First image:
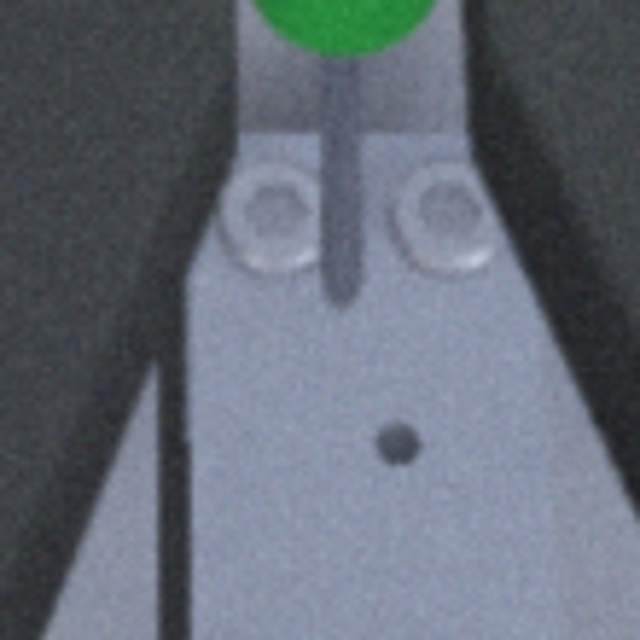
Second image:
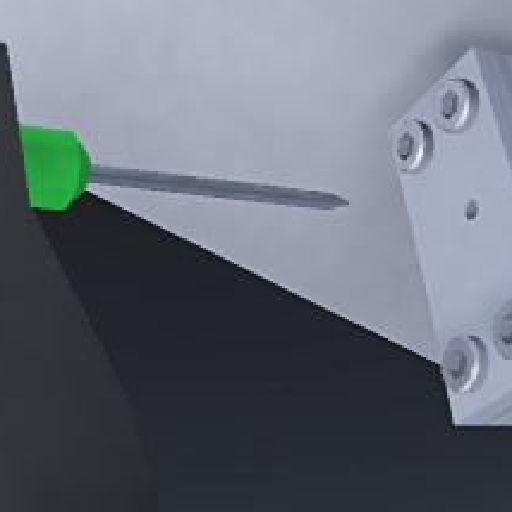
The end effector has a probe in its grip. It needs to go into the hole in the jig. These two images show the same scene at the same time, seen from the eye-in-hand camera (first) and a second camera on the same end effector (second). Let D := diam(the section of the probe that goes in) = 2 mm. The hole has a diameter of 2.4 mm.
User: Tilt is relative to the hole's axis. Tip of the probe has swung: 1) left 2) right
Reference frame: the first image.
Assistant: 2
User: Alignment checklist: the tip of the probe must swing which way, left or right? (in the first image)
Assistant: left
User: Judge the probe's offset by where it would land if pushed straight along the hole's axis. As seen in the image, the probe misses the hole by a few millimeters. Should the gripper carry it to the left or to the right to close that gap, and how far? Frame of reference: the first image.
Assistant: To the right, 3.5 mm
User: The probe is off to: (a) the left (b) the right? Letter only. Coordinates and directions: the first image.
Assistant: a
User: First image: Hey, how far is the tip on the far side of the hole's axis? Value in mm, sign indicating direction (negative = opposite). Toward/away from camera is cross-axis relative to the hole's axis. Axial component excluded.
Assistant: 0.5
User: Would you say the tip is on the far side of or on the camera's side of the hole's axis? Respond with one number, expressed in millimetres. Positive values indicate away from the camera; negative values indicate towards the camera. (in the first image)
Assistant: 0.5
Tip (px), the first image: (341, 310)
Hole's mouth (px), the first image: (398, 444)
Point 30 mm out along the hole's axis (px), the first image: (427, 202)
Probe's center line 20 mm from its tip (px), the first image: (342, 130)
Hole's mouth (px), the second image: (471, 210)
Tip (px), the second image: (350, 203)
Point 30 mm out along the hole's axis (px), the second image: (258, 180)
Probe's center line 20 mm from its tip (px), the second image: (195, 185)
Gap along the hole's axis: 15.4 mm
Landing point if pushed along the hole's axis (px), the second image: (452, 217)
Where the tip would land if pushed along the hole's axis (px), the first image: (332, 427)
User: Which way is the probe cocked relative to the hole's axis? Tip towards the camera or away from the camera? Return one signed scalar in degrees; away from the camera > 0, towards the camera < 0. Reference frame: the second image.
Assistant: -1
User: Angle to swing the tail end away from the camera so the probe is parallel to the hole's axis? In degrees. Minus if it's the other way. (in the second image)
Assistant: -1
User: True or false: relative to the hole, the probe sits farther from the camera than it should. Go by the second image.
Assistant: True
